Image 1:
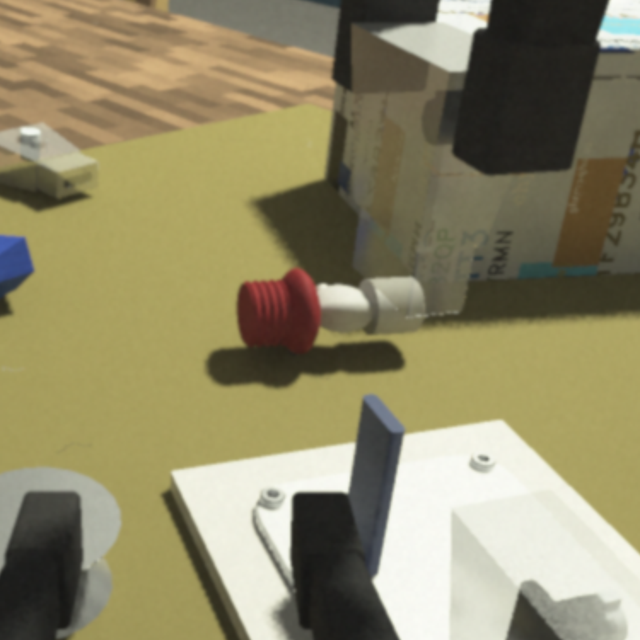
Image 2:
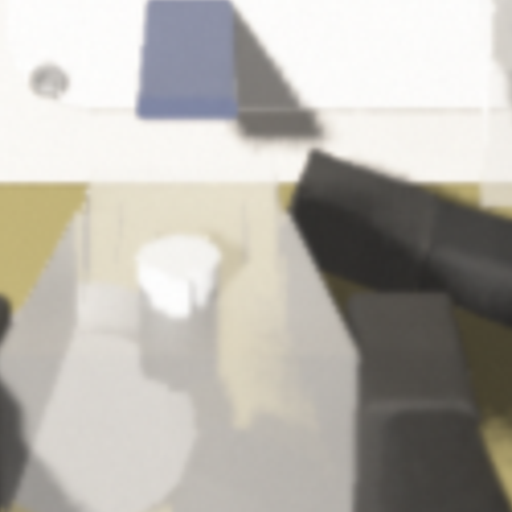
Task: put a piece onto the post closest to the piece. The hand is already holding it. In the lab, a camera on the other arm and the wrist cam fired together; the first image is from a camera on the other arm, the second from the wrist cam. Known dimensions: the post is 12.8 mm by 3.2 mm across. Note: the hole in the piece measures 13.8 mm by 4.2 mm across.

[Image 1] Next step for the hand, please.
It's lined up and straight, so slide it straight on.
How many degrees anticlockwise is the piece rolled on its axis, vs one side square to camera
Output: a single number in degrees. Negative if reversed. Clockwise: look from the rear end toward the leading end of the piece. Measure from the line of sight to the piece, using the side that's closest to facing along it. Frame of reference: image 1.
33
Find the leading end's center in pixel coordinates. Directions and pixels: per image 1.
[405, 288]
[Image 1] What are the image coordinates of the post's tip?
[383, 412]
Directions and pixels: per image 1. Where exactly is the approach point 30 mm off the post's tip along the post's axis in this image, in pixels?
[408, 269]
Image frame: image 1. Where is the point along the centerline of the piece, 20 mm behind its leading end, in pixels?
[423, 181]
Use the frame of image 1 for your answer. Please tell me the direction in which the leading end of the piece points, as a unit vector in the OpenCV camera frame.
[-0.06, 0.89, 0.44]
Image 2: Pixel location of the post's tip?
[186, 109]
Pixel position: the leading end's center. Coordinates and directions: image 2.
[183, 210]
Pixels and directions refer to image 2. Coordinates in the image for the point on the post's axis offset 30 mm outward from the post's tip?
[183, 226]
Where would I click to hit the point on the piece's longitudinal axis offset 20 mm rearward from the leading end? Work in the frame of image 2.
[181, 306]
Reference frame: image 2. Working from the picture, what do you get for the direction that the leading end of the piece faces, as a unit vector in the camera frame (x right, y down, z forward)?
[0.00, -0.31, 0.95]
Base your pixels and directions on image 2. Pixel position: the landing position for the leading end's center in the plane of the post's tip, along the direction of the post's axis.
[186, 109]
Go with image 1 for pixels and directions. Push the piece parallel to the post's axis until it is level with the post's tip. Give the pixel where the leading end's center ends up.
[383, 412]
